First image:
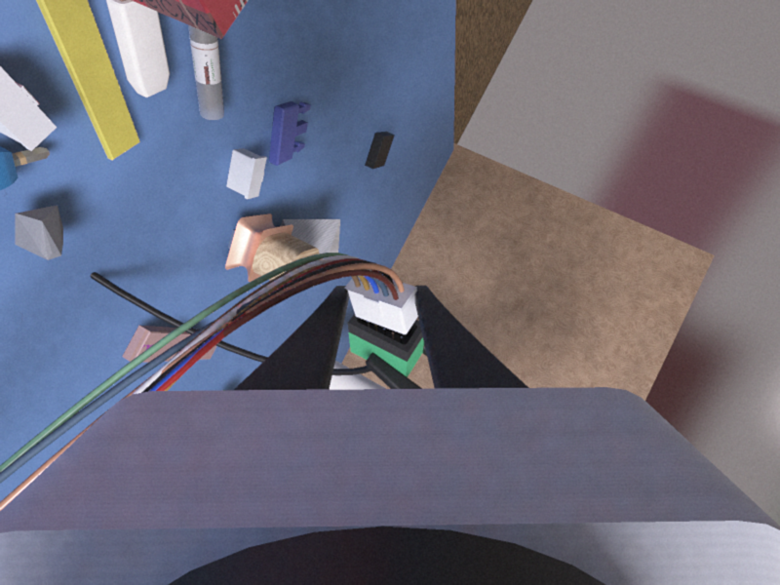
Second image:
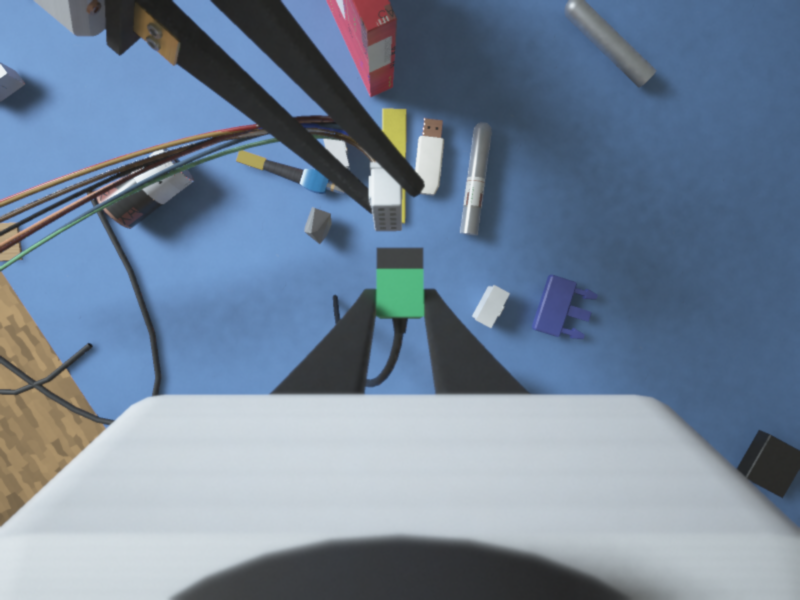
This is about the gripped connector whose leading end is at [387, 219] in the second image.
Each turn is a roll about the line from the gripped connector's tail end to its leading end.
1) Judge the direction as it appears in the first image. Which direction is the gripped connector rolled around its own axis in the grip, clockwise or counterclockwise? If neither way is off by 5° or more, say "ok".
Clockwise
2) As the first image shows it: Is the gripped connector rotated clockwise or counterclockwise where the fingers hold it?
Clockwise
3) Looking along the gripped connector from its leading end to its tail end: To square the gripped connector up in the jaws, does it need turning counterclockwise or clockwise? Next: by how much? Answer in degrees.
Clockwise, 31°
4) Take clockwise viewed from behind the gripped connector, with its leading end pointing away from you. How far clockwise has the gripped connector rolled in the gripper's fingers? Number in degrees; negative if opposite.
31
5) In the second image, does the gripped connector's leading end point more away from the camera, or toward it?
Toward
